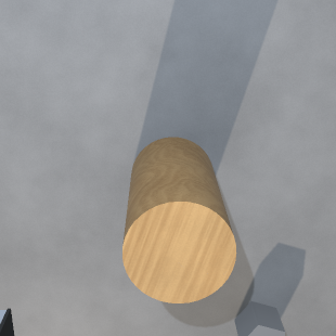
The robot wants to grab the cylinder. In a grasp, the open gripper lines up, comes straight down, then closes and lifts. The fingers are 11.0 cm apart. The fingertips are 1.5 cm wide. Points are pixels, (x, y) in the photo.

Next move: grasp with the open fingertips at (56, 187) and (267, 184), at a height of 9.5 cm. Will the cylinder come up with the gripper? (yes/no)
no
